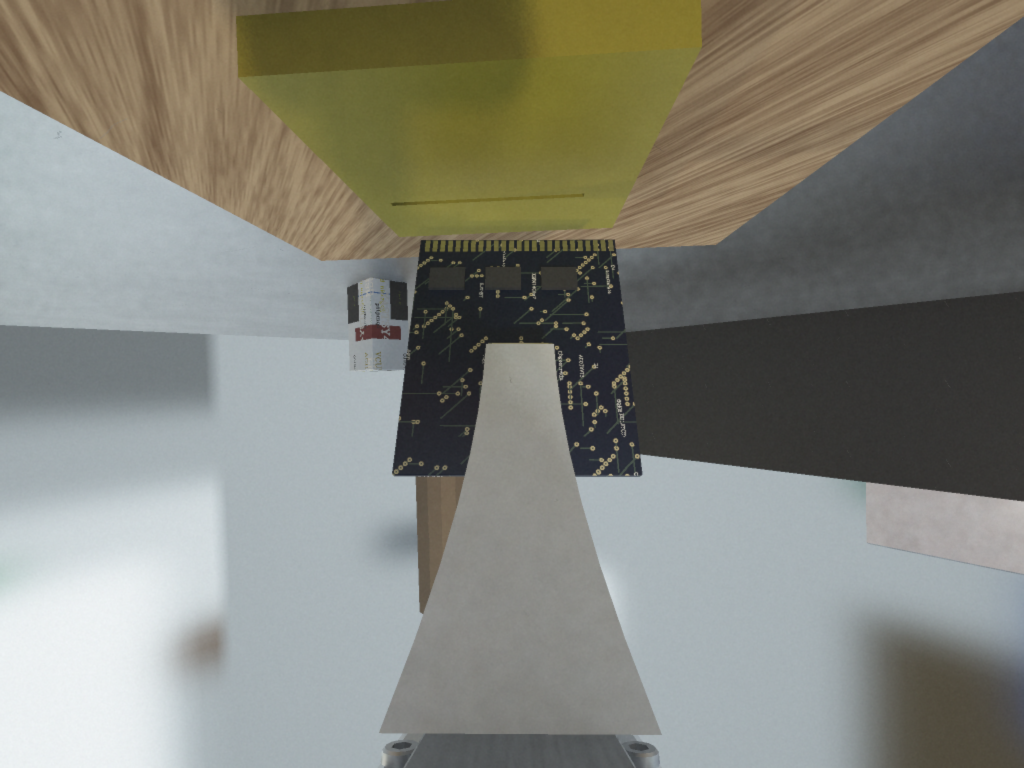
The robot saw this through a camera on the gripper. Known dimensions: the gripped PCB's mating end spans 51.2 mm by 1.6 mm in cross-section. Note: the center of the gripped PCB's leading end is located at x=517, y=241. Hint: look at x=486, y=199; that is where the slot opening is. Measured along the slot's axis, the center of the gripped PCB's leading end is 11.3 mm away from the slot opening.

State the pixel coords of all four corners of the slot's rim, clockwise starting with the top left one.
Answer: x=391, y=202, x=583, y=193, x=582, y=196, x=393, y=205
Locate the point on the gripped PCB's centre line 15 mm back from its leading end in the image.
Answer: x=517, y=287
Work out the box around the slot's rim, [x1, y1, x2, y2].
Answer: [391, 193, 583, 205]
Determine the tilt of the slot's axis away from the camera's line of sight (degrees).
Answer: 67
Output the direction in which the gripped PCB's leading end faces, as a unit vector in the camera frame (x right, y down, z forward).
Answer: [0.00, -0.91, 0.41]
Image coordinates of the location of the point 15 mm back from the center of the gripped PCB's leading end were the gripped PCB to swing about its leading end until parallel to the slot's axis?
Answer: x=519, y=298
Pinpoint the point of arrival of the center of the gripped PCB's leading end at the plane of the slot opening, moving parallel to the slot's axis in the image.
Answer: x=516, y=198
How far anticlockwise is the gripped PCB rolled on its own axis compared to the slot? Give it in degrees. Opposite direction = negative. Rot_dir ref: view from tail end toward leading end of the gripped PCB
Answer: -3
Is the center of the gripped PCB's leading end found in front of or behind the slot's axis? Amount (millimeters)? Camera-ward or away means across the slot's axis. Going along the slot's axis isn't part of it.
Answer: 1 mm in front
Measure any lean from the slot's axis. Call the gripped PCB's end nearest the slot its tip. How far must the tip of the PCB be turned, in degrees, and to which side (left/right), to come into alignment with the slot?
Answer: 2 degrees, left
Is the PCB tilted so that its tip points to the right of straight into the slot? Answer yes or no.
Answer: yes
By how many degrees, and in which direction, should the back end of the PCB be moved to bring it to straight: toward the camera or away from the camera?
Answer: 25°, away from the camera
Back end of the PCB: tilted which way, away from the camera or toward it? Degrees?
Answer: Toward the camera, 25°
